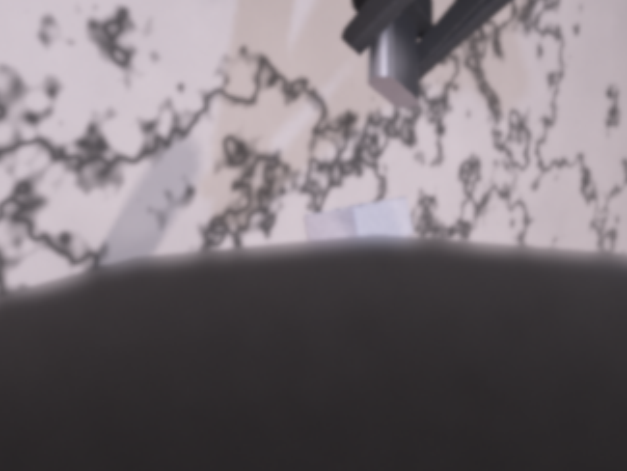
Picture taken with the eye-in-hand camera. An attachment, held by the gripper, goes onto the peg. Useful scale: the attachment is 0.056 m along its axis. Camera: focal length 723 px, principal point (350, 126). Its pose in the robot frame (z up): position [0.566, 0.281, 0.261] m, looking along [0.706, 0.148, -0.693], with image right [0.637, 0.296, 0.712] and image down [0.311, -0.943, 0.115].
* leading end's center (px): (357, 205)
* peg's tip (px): (394, 92)
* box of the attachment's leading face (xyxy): [301, 195, 407, 215]
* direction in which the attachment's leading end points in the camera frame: [-0.17, -0.98, 0.09]
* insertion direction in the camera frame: [0.02, -0.92, 0.39]
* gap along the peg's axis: 28.7 mm
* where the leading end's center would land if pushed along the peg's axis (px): (359, 81)
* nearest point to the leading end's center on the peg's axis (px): (394, 213)

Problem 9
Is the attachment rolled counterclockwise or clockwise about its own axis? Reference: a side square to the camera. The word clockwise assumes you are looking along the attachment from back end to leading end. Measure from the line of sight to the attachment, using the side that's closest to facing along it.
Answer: counterclockwise

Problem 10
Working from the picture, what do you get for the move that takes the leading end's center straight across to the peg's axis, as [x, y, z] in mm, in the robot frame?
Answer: [9.6, 1.0, 2.4]

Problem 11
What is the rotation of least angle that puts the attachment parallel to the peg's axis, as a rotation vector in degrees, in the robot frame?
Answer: [-3, -7, -19]

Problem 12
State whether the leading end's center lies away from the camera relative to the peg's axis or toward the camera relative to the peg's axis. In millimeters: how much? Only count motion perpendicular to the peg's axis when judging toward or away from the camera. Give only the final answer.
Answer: toward, 6.0 mm

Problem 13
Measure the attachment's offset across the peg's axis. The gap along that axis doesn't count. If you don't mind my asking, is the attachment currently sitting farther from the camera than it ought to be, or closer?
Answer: closer

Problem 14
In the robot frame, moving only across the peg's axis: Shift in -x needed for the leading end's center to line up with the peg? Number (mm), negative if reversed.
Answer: -9.6

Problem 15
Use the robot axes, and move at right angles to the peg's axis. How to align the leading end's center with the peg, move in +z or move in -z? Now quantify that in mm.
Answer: +z, 2.4 mm

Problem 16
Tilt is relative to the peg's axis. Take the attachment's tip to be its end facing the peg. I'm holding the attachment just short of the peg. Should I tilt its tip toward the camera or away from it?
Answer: Away from the camera.

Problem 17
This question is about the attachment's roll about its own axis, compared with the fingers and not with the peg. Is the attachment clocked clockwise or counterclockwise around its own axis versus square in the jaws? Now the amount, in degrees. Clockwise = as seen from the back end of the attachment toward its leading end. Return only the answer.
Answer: counterclockwise, 27.0°

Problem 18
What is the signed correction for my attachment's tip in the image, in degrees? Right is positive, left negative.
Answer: 10.1°

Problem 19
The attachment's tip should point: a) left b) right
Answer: b
